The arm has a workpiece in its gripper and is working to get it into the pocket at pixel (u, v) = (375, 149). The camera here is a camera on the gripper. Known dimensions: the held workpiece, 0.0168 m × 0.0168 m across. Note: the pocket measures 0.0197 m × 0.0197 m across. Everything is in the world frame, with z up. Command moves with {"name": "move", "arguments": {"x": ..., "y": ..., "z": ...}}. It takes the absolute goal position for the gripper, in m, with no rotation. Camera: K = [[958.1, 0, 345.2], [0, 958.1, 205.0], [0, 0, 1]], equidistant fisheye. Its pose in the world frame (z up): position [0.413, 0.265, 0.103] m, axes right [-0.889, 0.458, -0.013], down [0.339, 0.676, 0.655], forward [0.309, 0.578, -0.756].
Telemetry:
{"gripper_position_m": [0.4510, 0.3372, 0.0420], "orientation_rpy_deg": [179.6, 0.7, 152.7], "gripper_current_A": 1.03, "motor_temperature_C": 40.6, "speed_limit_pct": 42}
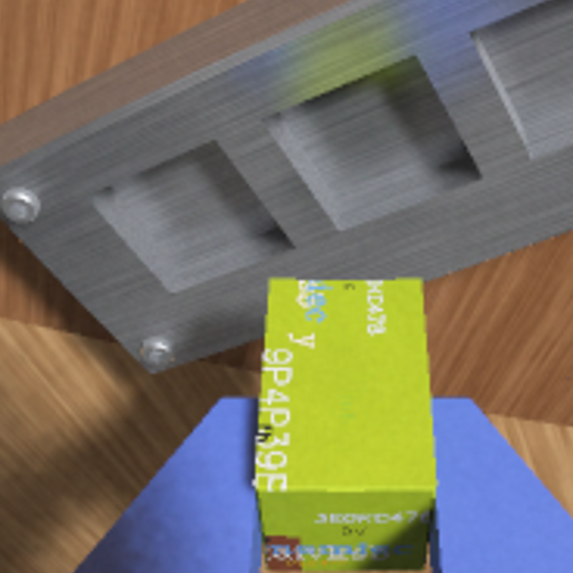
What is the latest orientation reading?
[179.6, 0.7, 152.7]
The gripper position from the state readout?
[0.4510, 0.3372, 0.0420]
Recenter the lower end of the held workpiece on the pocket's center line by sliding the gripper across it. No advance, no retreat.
{"name": "move", "arguments": {"x": 0.4412, "y": 0.3254, "z": 0.0420}}
